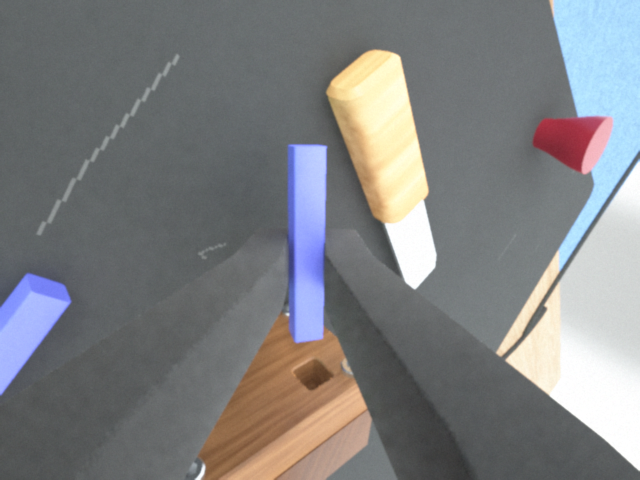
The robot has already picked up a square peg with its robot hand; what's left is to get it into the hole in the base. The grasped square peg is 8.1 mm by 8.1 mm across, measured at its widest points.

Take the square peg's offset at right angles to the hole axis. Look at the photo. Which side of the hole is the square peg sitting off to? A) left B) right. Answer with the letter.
A

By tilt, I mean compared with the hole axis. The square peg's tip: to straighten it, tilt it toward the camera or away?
Away, by 14°.

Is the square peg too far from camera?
Yes

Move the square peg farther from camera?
No

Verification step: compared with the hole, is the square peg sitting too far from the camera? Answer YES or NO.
YES

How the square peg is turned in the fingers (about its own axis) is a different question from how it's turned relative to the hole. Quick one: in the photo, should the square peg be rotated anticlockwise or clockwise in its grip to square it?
It should be rotated clockwise in its grip.

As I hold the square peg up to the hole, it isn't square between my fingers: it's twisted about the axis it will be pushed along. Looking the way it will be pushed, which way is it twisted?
Counterclockwise

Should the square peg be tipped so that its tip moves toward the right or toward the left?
Its tip should move toward the left.

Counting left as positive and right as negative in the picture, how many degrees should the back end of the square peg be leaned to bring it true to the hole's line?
-2°

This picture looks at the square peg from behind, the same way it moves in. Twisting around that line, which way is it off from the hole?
Clockwise.

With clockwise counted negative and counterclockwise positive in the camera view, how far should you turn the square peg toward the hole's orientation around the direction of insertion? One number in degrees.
+23°
